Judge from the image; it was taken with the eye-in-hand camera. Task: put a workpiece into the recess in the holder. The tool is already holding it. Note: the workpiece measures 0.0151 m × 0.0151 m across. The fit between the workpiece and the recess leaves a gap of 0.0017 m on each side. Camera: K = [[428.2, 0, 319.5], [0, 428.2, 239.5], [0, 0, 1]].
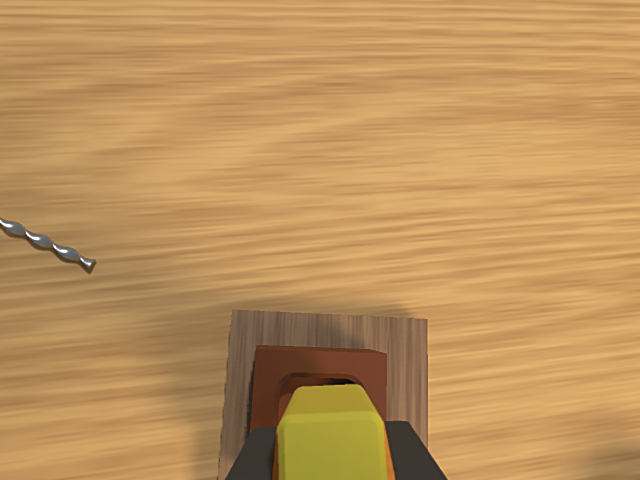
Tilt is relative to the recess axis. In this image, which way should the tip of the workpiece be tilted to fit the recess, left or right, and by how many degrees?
Left, 8 degrees
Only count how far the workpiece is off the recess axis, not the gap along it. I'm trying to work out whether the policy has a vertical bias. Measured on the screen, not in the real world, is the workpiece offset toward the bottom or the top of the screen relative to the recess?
Top
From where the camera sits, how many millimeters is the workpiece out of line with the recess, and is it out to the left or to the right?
1 mm, to the right
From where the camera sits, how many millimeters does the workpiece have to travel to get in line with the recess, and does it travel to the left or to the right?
1 mm, to the left
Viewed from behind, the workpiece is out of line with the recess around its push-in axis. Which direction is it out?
Counterclockwise
